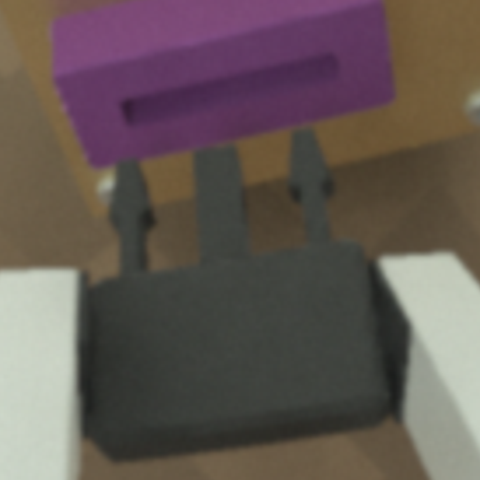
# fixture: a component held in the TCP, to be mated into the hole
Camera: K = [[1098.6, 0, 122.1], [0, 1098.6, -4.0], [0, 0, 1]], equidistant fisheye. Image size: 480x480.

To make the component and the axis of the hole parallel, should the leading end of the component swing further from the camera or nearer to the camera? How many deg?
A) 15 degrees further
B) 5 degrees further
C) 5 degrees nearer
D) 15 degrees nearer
B

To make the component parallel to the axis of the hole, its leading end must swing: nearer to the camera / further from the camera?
further

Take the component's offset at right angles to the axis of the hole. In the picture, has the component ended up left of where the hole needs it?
Yes

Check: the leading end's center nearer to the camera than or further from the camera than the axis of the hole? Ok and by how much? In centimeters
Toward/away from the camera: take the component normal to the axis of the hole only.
0.22 cm further

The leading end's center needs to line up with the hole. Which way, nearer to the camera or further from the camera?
nearer

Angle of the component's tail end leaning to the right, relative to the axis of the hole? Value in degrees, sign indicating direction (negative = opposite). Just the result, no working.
-3

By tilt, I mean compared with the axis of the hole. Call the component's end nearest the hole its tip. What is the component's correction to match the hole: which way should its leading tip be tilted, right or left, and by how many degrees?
Left, 3 degrees

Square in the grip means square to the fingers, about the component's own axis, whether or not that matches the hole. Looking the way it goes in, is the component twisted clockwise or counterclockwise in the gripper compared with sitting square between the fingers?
It's twisted counterclockwise in the gripper.

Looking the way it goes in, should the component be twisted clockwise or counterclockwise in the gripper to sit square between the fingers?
It should be twisted clockwise in the gripper.

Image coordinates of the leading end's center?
(216, 154)

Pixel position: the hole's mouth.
(230, 91)

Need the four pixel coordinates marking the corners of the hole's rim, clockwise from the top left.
(117, 100), (335, 51), (340, 80), (128, 129)

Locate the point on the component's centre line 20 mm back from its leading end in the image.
(230, 302)

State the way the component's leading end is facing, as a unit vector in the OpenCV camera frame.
[-0.02, -0.71, 0.71]

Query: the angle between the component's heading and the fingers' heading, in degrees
34

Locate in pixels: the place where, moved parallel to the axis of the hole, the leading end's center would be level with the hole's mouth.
(209, 107)

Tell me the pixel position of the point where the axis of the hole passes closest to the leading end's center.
(238, 138)
